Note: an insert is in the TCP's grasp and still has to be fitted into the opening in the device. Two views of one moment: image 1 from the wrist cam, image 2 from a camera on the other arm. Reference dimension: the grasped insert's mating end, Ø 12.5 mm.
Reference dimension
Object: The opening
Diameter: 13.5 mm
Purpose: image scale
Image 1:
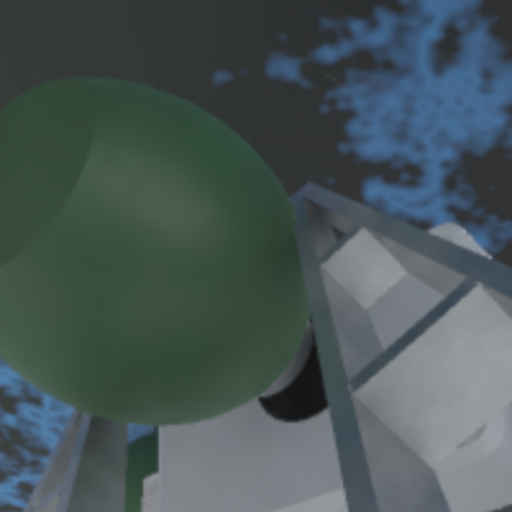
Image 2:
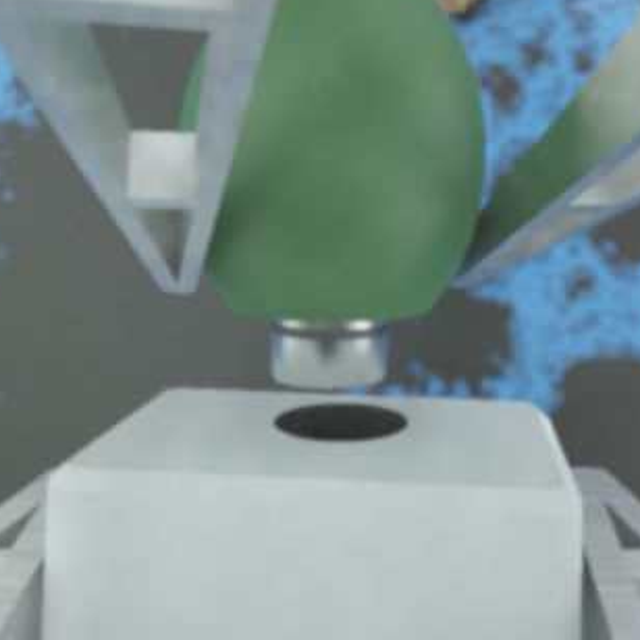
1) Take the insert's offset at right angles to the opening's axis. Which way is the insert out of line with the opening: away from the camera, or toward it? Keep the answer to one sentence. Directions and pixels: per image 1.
It is out of line away from the camera.

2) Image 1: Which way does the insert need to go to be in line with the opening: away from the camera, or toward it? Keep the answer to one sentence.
It needs to go toward the camera.
